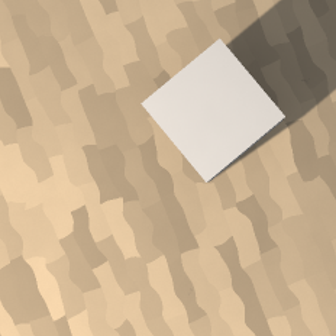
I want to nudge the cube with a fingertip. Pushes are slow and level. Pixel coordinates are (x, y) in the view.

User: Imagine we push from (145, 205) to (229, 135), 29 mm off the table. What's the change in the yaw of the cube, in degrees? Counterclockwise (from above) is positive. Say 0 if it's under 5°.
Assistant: 26
